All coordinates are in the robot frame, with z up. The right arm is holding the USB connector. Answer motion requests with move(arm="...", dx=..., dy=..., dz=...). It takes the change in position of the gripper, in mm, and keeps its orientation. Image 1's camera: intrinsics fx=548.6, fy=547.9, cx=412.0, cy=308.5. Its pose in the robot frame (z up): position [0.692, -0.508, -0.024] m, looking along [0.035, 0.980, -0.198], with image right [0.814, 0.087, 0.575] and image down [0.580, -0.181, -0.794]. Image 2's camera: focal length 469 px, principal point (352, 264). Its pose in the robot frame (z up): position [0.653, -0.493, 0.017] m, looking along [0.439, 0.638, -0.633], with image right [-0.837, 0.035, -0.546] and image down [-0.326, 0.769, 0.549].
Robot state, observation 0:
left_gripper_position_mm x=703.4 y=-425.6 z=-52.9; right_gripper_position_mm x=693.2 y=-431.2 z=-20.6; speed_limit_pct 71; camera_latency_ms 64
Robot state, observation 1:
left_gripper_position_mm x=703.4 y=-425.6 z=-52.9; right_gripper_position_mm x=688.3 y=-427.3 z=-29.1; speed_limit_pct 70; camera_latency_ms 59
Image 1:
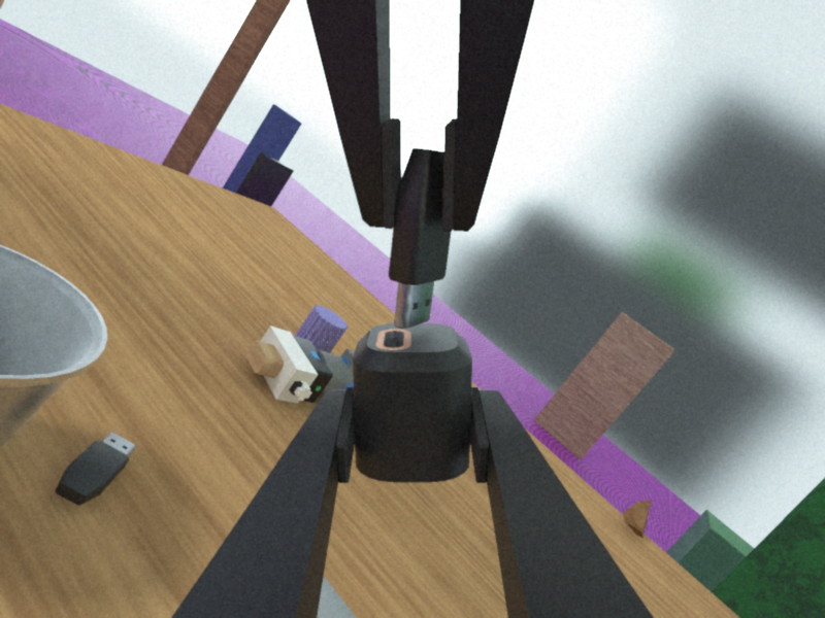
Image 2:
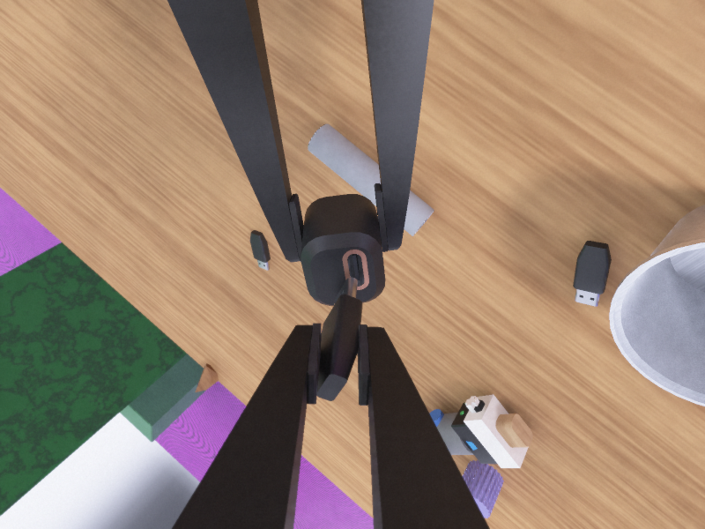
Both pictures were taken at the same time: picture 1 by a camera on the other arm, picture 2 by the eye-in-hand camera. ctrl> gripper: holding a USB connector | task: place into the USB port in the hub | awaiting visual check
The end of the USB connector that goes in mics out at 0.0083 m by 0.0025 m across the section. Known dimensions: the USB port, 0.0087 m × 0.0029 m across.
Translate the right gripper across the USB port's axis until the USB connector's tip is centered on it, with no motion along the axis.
move(arm="right", dx=-1.7, dy=-4.2, dz=-1.5)
